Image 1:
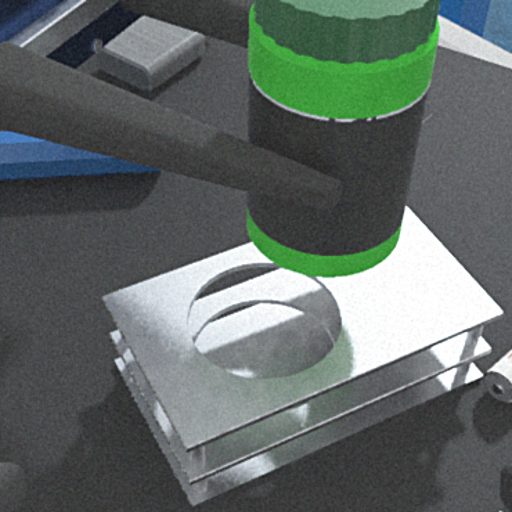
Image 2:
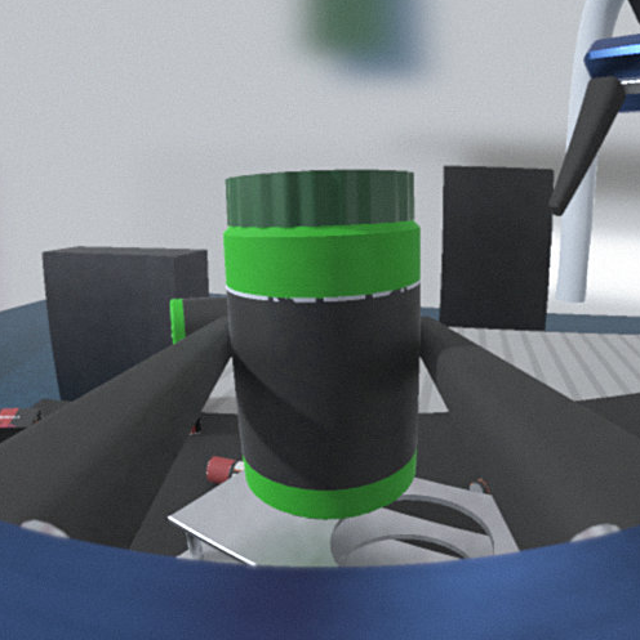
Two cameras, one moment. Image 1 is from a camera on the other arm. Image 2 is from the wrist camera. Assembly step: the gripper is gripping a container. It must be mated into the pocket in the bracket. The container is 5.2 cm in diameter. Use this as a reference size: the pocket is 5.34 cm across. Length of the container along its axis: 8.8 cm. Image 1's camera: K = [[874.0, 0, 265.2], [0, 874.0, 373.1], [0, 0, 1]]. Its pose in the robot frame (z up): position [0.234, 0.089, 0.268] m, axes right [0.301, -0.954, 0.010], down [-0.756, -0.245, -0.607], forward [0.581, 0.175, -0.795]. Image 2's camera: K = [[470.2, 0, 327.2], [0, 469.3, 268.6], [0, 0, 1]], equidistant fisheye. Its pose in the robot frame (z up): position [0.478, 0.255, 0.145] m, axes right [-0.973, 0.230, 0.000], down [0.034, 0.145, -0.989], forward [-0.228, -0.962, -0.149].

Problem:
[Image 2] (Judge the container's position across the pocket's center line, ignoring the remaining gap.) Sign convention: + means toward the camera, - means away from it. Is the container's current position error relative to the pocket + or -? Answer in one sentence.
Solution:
The error is -.
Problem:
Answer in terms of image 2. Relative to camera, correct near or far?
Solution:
Near
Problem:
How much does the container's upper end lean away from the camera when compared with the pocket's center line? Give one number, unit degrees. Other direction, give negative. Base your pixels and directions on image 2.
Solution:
-0.4
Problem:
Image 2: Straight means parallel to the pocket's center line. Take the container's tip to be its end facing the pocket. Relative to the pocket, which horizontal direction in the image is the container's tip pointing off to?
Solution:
Right
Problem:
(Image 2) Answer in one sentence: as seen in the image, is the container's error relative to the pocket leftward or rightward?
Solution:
Its error is leftward.
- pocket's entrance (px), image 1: (264, 317)
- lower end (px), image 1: (323, 227)
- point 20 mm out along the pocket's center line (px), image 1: (265, 277)
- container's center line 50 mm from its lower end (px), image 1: (336, 98)
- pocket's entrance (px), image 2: (412, 540)
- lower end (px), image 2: (330, 472)
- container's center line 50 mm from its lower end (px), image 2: (324, 316)
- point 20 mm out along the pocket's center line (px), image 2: (418, 492)
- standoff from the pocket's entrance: 24 mm
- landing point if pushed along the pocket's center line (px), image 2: (330, 530)
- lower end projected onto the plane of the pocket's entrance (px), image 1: (319, 277)
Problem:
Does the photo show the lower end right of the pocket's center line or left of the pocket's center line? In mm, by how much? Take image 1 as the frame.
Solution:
right, 18 mm
